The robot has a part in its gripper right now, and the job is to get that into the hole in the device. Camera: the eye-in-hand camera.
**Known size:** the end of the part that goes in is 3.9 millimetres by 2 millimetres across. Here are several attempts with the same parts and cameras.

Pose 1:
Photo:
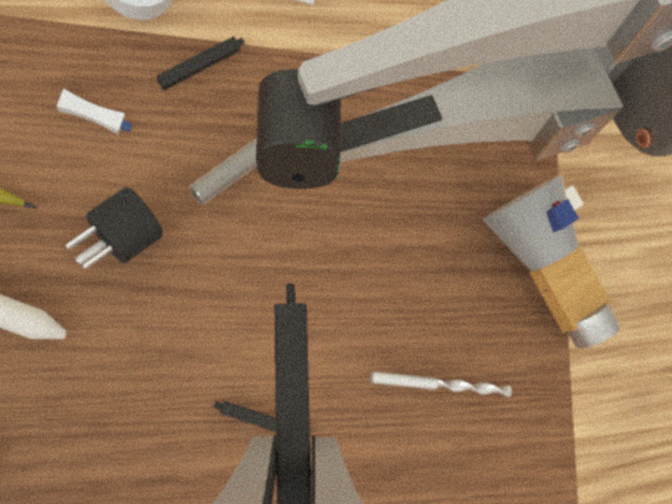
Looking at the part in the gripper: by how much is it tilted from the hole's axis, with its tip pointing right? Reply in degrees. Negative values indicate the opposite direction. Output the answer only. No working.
-2

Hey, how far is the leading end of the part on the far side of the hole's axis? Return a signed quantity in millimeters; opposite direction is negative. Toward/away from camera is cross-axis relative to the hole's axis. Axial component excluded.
0

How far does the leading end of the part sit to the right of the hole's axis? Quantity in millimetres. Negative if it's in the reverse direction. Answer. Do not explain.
-1

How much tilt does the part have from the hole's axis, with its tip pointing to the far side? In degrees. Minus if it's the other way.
+1

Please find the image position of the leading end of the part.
(290, 285)

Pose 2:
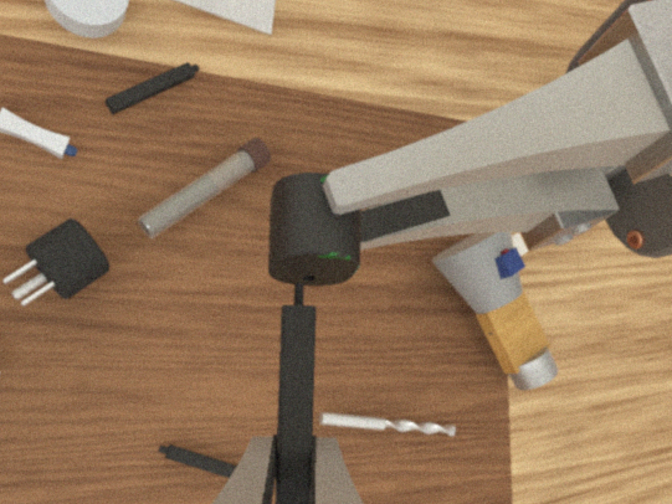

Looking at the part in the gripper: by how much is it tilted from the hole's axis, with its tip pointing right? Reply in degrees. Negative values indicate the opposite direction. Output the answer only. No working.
+1

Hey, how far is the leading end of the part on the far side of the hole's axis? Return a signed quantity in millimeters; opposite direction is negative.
-1

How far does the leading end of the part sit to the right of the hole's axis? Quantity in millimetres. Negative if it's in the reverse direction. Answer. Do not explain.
-2

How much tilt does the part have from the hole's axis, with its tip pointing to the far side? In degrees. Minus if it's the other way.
-7

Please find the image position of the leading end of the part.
(299, 283)

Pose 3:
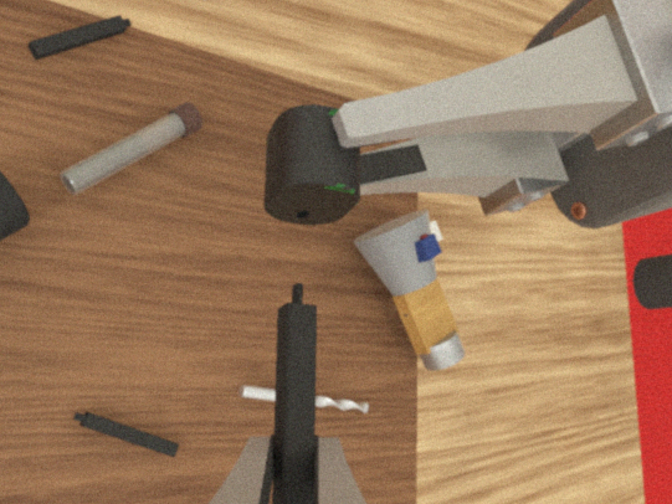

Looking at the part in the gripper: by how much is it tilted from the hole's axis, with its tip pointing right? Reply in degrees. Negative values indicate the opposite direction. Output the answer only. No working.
0

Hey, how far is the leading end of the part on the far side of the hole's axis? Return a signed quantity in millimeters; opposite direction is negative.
+3

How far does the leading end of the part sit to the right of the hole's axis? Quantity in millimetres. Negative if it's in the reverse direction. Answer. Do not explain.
-1

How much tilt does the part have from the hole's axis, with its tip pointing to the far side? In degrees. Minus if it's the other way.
0

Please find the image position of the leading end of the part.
(297, 285)

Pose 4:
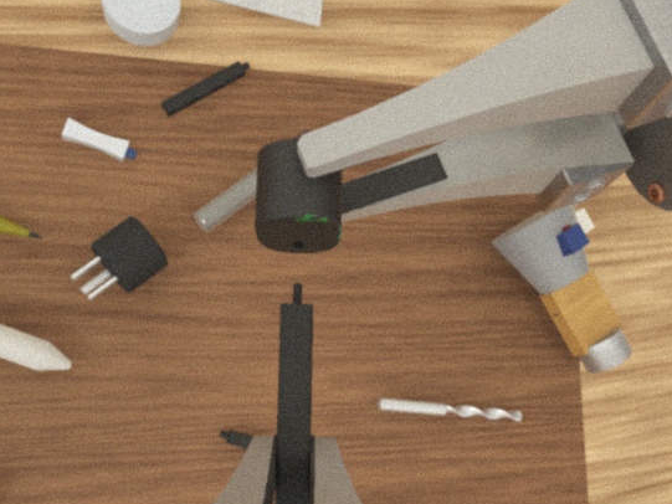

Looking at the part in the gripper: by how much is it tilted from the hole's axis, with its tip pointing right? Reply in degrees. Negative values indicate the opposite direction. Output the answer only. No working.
0

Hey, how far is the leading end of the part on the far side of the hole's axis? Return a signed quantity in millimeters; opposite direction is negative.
0

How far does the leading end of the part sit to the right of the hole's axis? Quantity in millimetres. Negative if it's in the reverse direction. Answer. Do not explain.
0

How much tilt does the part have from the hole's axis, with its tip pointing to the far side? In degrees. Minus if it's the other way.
0

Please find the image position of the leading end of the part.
(297, 285)

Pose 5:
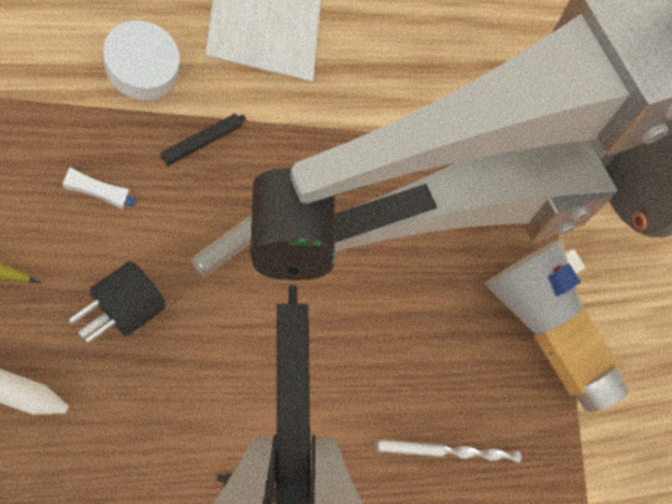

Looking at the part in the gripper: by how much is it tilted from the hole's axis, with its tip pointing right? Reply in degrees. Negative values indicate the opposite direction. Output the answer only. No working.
-1

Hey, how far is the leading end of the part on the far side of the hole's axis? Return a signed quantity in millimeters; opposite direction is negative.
-1

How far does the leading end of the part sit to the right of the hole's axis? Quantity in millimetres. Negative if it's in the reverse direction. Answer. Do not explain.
0

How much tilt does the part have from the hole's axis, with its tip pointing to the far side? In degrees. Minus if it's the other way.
0

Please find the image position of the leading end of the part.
(292, 287)
